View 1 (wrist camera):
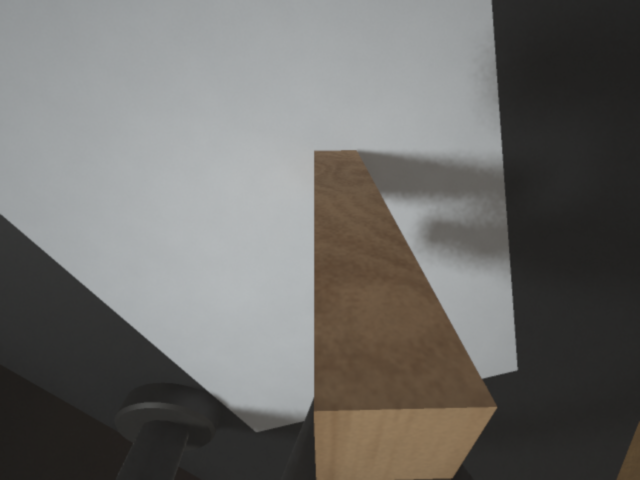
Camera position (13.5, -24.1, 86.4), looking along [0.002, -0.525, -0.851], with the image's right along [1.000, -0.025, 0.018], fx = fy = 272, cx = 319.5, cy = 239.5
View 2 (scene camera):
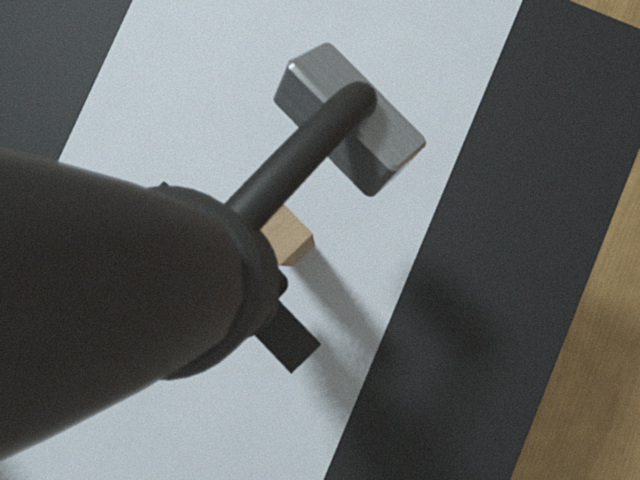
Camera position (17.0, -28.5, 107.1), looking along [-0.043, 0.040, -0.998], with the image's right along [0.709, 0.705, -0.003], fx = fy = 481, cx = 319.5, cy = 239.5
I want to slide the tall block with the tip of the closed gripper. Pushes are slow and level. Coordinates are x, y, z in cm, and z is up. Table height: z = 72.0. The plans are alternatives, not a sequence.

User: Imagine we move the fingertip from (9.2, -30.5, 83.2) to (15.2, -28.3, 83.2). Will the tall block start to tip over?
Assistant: Yes.

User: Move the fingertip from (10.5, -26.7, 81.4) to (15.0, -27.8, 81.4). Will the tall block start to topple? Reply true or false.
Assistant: true
